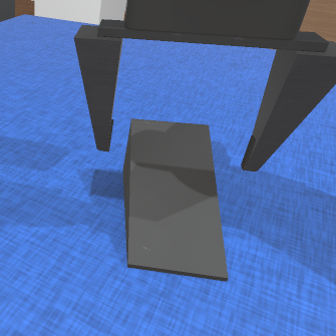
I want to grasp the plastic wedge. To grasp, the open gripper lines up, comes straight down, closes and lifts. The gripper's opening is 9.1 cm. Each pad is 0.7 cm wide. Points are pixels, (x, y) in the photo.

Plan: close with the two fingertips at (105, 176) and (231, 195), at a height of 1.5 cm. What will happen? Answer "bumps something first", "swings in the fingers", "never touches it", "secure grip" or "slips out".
secure grip
